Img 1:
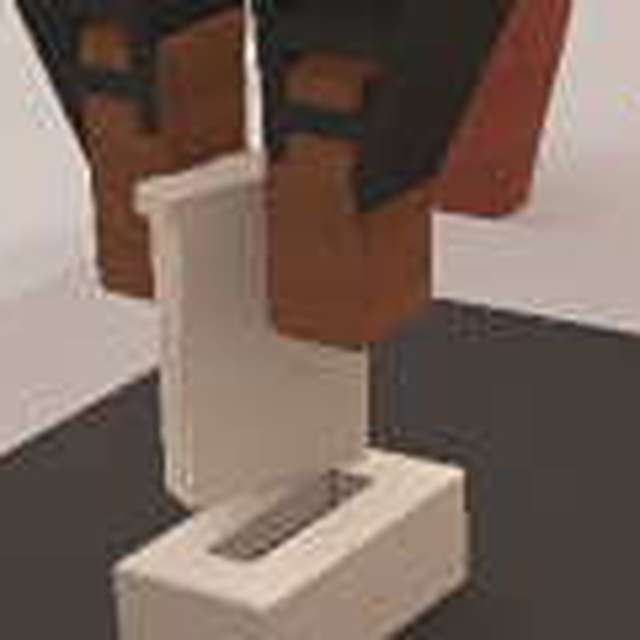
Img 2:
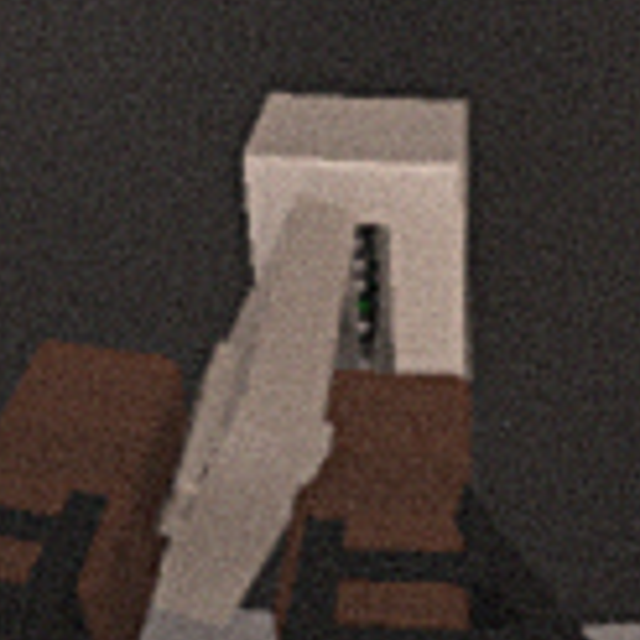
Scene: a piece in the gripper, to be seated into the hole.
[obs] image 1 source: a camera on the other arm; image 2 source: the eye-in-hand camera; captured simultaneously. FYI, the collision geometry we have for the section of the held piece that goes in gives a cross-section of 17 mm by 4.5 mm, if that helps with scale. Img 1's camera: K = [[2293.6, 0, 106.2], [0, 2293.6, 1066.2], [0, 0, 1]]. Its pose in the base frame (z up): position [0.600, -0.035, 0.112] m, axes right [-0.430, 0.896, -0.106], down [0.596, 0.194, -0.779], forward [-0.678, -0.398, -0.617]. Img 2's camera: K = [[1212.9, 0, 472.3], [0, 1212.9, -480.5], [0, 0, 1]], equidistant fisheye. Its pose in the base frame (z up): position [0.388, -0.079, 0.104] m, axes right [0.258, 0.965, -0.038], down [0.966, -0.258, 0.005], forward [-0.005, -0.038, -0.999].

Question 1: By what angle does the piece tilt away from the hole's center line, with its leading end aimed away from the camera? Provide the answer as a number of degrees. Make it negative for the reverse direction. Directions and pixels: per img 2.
0.8

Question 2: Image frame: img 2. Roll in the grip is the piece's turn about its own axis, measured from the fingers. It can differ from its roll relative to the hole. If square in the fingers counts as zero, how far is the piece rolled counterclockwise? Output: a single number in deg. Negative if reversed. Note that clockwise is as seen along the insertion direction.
-22.6

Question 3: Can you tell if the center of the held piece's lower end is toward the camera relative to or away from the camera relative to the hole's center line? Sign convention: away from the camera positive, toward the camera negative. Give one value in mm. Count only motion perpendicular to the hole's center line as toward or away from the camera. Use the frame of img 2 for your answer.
-2.1

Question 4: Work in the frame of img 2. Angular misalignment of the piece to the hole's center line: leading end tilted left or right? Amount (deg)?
Left, 2.1 degrees

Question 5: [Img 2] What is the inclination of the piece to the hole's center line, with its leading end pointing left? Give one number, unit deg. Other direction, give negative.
2.1

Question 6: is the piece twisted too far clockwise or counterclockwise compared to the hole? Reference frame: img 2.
clockwise

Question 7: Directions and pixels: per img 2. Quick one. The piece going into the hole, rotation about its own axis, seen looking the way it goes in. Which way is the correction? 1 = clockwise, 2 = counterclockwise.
2

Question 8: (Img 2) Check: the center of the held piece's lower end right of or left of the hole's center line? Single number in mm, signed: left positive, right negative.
5.4

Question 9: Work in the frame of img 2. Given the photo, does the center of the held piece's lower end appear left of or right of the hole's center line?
Left
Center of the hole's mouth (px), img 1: [292, 514]
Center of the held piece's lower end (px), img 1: [268, 474]
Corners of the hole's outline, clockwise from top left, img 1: [201, 551], [330, 467], [379, 479], [250, 565]
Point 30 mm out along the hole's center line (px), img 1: [269, 132]
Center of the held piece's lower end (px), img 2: [287, 287]
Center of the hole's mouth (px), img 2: [358, 317]
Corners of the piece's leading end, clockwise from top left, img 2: [297, 189], [359, 212], [278, 374], [221, 353]
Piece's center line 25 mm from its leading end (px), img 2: [228, 532]
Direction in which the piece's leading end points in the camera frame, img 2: [0.00, 0.00, 1.00]
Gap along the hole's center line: 1.1 mm
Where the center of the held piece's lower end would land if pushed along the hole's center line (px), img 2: [290, 278]
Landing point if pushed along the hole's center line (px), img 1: [269, 487]
